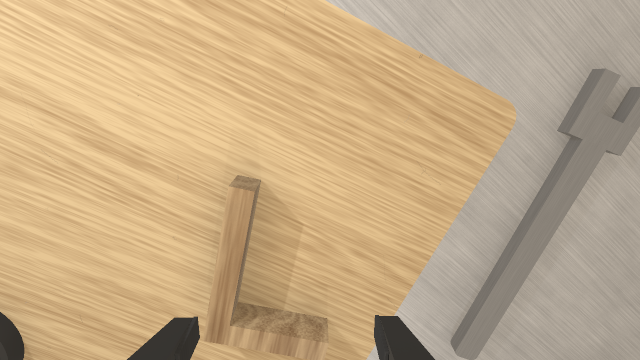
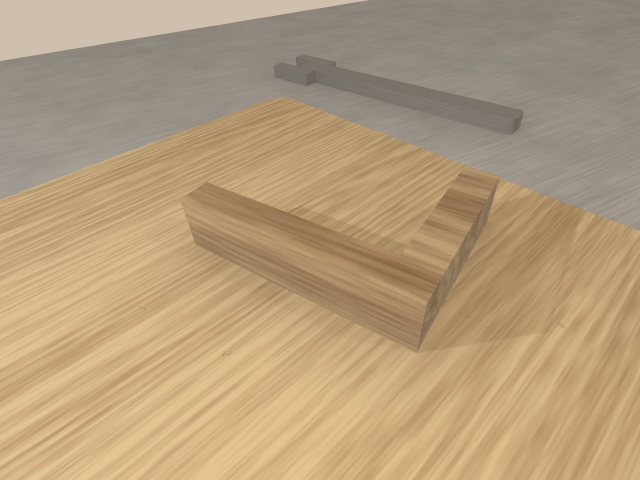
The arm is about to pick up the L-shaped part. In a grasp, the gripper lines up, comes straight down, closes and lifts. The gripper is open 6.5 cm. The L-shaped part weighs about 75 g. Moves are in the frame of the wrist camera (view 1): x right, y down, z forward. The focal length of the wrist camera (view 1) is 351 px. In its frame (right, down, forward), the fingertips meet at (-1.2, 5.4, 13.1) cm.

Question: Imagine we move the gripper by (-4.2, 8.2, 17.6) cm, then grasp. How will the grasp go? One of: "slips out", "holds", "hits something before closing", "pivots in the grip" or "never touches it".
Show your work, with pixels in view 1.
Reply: Open fingertips: (220, 335) and (295, 335)
Their height above the table: 0.9 cm
Way in: a finger hits the L-shaped part at (294, 356).
Answer: hits something before closing
